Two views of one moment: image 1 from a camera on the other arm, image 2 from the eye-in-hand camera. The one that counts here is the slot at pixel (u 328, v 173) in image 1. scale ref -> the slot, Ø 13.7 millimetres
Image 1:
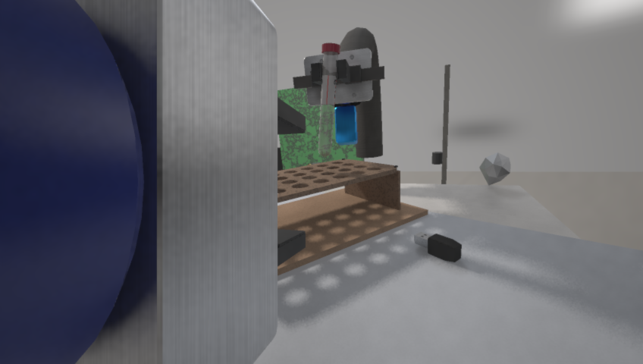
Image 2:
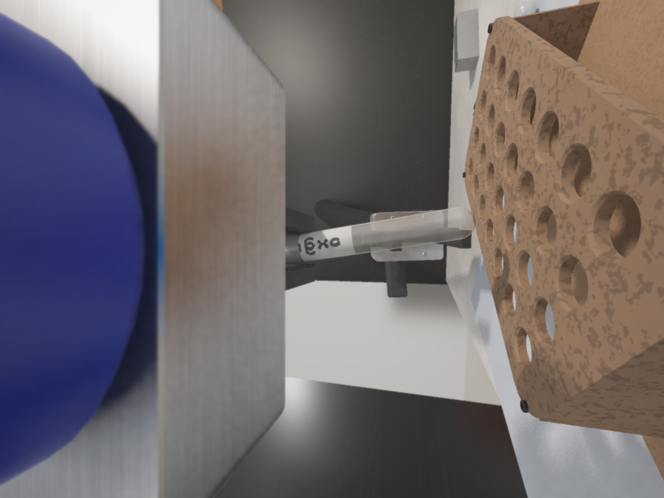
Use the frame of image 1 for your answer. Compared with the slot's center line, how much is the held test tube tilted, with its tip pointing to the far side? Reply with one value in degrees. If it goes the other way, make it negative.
2
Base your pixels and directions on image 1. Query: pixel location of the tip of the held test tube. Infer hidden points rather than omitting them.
[324, 156]
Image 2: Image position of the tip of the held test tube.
[474, 220]
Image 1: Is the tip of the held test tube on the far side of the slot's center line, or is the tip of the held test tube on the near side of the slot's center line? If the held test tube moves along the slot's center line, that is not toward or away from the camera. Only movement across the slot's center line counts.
far side
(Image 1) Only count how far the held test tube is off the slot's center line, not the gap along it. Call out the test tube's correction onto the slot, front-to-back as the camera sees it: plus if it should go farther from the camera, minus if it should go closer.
-10.1 mm
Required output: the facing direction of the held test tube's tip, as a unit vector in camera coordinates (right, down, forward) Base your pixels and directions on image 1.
[-0.06, 0.96, 0.27]
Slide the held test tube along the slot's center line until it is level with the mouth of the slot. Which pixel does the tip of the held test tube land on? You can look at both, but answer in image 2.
[518, 219]
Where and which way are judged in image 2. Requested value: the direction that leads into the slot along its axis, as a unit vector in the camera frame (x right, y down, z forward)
[0.97, 0.00, -0.26]
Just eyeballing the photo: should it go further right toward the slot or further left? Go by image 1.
It should go further right.
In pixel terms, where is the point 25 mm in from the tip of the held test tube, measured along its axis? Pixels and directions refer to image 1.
[326, 130]
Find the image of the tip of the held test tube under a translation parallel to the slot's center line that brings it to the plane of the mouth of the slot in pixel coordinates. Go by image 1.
[325, 171]
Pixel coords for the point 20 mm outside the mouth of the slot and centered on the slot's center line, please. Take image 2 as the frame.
[457, 233]
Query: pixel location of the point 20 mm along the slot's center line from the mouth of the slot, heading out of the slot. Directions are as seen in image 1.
[326, 152]
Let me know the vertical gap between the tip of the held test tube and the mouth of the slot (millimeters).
15.3
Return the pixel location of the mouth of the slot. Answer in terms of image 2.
[509, 232]
